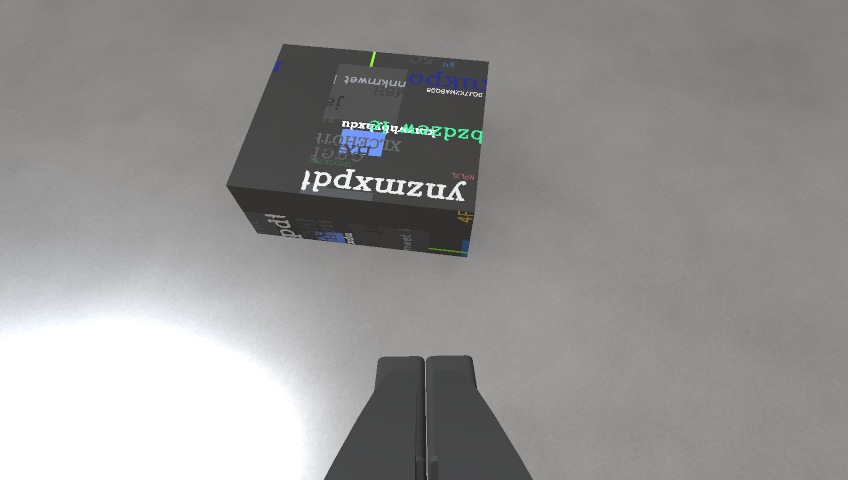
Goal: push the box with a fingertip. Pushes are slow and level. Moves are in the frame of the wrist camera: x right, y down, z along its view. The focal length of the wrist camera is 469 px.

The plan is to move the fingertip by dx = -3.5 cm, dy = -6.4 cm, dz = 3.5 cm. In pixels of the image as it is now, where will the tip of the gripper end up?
[303, 129]

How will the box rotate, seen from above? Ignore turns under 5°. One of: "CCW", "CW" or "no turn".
CW

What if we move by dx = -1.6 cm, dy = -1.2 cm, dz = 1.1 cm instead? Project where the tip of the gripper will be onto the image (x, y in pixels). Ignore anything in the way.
[360, 320]

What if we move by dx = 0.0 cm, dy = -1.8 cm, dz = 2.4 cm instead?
[425, 290]

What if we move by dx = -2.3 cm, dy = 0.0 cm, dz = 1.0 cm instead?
[326, 373]

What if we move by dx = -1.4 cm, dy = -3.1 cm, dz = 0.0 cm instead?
[358, 241]
